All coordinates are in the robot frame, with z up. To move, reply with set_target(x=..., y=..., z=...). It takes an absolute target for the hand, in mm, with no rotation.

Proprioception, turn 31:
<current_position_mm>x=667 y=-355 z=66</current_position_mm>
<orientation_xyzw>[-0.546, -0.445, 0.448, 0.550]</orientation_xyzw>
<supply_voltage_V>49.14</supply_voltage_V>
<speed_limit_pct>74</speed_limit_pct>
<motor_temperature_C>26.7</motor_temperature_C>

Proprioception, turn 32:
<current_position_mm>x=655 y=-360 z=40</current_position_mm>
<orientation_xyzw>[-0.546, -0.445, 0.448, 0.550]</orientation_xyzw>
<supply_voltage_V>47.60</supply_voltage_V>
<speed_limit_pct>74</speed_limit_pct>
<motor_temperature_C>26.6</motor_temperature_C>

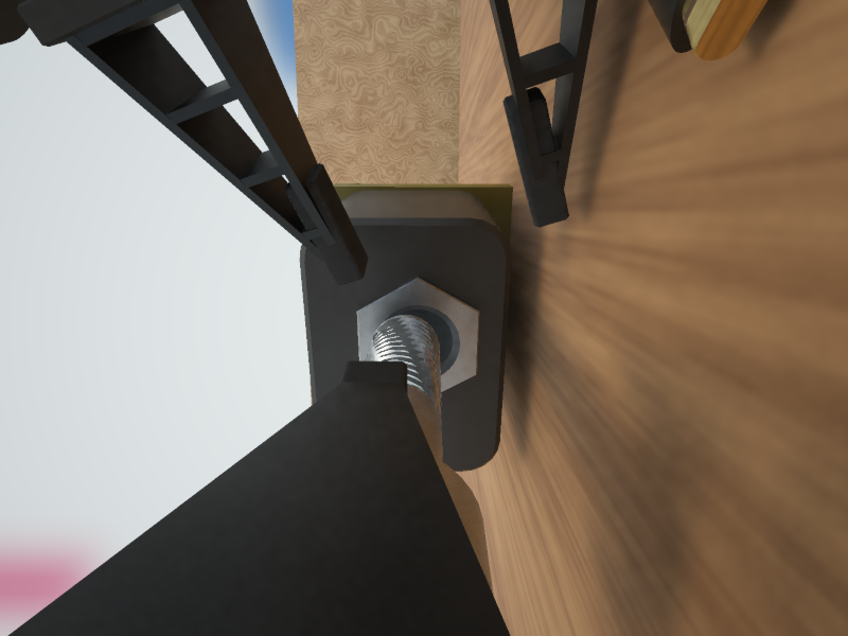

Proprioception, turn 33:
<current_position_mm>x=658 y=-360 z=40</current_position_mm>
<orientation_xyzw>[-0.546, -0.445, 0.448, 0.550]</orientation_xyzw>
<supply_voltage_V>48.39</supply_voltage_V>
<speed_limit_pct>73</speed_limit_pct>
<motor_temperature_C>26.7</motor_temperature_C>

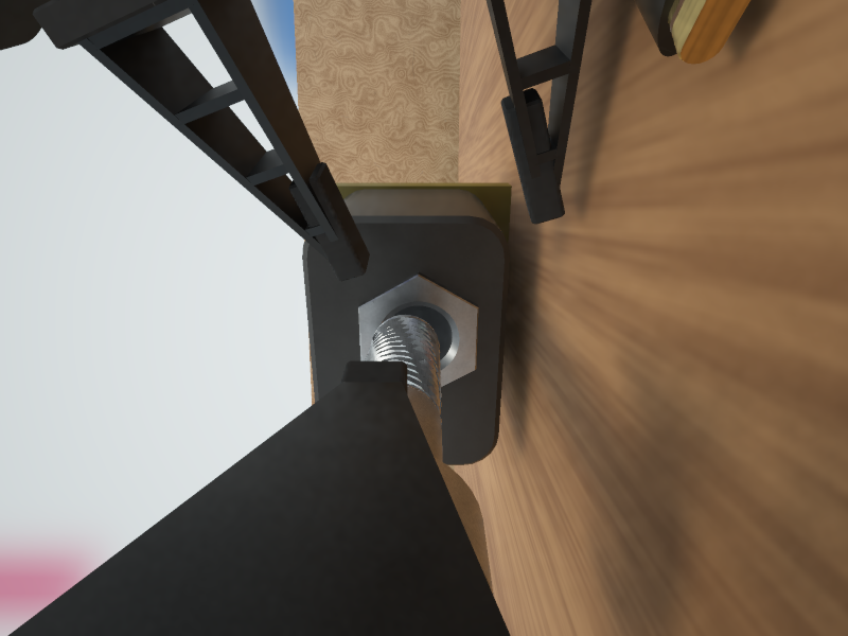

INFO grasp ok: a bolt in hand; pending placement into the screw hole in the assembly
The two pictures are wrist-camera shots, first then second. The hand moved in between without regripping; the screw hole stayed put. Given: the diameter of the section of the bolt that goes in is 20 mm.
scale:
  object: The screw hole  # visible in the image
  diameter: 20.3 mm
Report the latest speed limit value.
73%

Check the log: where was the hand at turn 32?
x=655 y=-360 z=40
